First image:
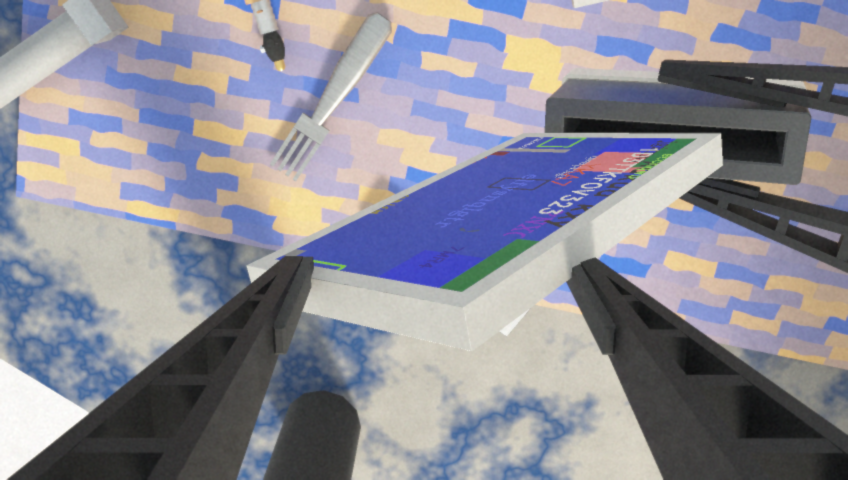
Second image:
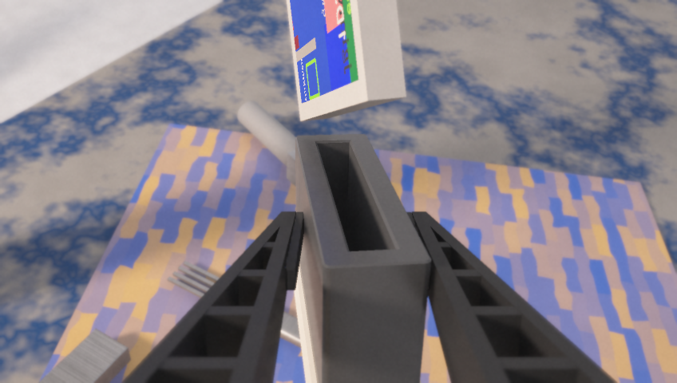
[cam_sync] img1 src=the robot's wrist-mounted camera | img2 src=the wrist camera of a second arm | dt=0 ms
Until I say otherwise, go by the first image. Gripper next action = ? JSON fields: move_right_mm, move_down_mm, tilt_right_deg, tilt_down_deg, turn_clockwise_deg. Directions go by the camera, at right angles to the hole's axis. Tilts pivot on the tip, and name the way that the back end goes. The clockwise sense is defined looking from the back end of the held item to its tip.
{"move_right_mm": 14.3, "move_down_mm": 0.1, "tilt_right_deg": 21, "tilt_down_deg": -5, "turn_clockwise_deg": 10}
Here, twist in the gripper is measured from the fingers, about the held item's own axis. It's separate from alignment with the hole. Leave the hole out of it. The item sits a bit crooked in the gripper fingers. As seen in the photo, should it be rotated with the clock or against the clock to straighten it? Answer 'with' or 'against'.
with
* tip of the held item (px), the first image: [615, 147]
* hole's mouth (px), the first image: [668, 140]
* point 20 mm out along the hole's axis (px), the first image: [663, 157]
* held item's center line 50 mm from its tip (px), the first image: [518, 203]
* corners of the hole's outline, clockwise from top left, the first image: [563, 117], [786, 132], [781, 164], [562, 147]
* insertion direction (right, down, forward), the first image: [0.34, -0.35, 0.87]
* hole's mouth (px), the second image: [349, 185]
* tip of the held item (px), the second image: [344, 111]
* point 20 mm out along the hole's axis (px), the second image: [351, 107]
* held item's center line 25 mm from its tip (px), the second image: [333, 14]
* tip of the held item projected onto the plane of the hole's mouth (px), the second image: [342, 163]
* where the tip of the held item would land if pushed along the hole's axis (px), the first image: [621, 135]
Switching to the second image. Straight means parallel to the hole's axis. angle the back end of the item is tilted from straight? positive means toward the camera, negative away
-20°
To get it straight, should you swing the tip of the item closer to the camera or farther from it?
farther
